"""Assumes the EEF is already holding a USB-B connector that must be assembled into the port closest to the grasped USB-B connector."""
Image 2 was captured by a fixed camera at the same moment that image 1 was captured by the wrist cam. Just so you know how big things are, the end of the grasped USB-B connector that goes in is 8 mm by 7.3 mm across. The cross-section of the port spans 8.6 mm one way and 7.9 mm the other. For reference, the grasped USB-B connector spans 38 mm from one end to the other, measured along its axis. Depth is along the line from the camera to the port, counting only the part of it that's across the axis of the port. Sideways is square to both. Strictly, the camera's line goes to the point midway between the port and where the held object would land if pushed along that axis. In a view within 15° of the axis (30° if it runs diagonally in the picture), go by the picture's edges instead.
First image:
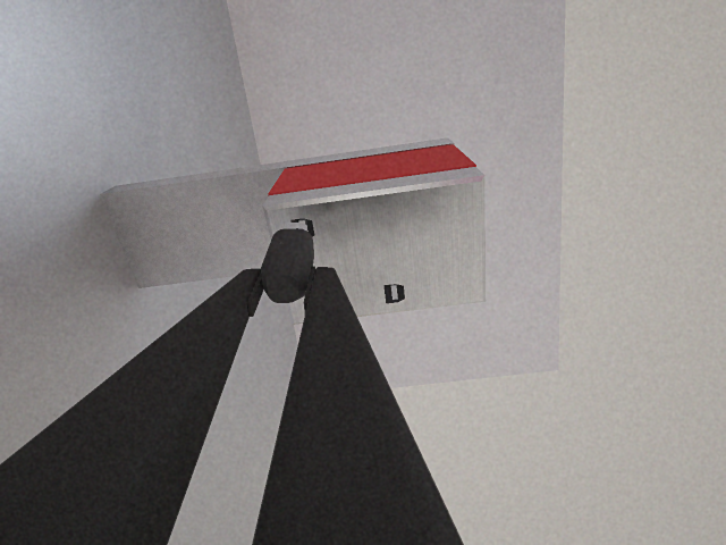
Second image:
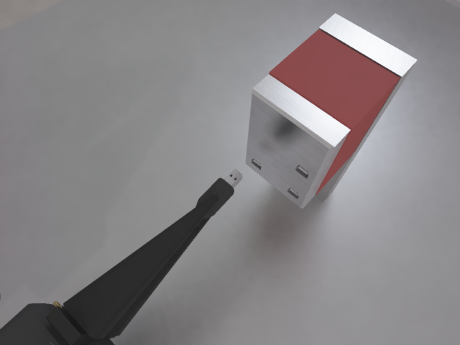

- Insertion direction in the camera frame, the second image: [0.68, -0.65, 0.33]
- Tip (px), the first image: (297, 233)
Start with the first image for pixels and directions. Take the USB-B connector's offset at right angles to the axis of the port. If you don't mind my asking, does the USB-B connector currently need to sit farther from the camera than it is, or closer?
farther
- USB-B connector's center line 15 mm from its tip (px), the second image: (223, 188)
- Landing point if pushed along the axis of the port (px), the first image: (302, 219)
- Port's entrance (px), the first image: (303, 229)
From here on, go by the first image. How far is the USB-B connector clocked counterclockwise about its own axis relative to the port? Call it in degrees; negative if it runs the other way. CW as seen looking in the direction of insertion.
-7
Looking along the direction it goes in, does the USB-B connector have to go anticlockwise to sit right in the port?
Yes
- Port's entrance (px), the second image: (256, 163)
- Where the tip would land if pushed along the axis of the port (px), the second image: (252, 160)
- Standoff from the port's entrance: 14.2 mm
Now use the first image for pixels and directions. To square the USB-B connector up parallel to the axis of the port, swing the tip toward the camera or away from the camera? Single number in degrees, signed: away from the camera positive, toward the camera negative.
2
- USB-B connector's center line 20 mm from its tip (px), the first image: (290, 259)
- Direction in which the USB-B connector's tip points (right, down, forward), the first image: [-0.01, -0.49, 0.87]
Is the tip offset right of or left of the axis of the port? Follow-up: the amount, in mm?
1.6 mm left
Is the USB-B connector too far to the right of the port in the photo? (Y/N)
N
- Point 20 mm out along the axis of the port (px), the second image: (236, 183)
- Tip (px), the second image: (238, 173)
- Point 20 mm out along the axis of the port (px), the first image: (296, 250)
